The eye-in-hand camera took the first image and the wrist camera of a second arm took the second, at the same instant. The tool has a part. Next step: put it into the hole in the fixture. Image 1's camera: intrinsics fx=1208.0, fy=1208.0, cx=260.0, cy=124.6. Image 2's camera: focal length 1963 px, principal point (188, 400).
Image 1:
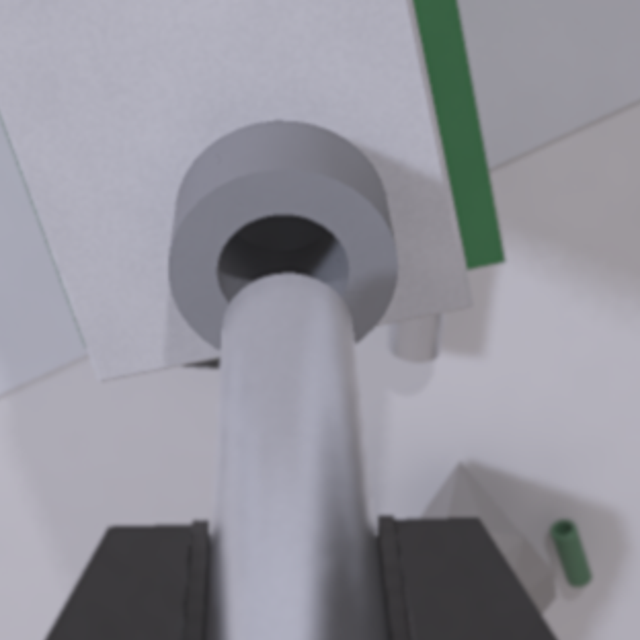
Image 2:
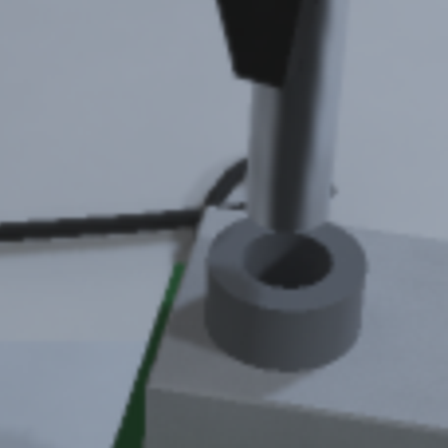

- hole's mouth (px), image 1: (283, 272)
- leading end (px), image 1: (287, 329)
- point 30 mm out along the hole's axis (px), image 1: (287, 436)
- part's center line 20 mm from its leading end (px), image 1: (290, 449)
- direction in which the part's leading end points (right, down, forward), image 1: [0.00, -0.42, 0.91]
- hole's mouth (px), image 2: (287, 260)
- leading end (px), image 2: (287, 206)
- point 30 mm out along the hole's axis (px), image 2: (298, 111)
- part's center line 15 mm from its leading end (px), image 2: (293, 131)
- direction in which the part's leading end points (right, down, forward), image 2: [-0.03, 0.75, 0.67]
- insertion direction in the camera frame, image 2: [-0.03, 0.75, 0.67]
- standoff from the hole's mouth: 11.3 mm
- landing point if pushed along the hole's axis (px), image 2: (283, 260)
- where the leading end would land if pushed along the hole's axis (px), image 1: (285, 275)
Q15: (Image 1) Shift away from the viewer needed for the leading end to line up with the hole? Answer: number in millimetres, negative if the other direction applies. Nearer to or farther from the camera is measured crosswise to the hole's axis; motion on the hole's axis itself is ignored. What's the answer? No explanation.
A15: -0.5
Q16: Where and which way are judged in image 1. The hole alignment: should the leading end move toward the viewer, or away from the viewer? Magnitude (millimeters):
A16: 0.5 mm toward
